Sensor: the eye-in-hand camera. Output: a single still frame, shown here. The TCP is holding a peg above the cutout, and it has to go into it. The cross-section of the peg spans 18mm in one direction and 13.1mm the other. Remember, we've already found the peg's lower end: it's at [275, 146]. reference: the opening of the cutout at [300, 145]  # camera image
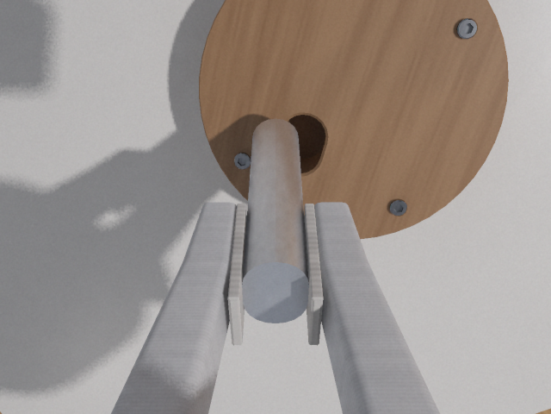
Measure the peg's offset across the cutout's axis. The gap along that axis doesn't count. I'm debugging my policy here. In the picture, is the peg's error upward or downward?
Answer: Upward
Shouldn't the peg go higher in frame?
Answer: No
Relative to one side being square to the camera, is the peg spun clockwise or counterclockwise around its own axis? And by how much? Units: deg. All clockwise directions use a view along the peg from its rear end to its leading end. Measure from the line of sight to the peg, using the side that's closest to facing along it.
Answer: 0°
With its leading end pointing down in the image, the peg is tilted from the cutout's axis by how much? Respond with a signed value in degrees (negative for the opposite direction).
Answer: -19
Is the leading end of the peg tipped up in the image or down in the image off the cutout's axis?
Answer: up
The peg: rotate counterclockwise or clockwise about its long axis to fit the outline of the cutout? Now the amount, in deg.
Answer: clockwise, 14°
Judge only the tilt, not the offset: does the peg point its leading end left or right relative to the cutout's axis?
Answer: left
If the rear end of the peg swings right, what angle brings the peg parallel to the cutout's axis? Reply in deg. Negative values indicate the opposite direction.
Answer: -8
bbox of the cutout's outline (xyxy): [277, 115, 325, 173]
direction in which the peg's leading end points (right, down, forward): [0.00, -0.62, 0.78]
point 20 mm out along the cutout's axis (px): [293, 161]
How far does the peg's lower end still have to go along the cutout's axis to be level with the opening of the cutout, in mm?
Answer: Unclear when looking along the axis: probably 0 to 12 mm. A side view would help.
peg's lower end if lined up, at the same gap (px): [298, 152]
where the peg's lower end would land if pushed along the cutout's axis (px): [279, 140]
